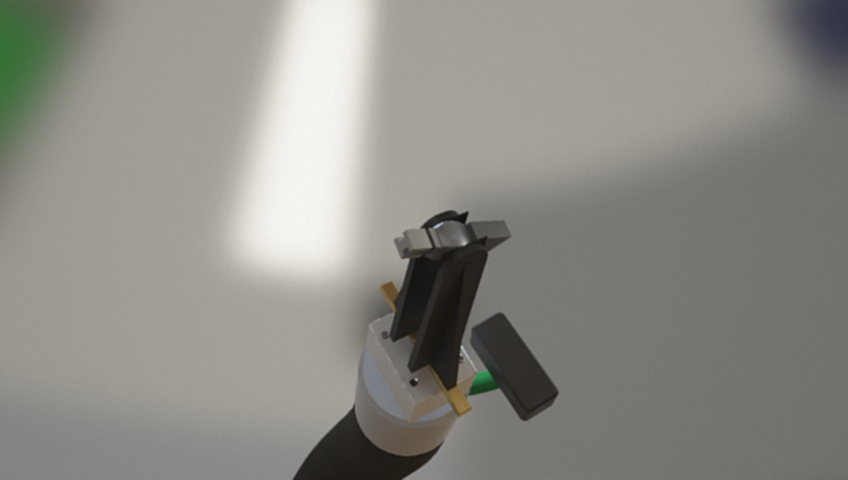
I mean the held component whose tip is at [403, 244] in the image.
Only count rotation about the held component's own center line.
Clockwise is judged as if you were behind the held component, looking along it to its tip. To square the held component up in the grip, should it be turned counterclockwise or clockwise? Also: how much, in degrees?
clockwise, 15.4°
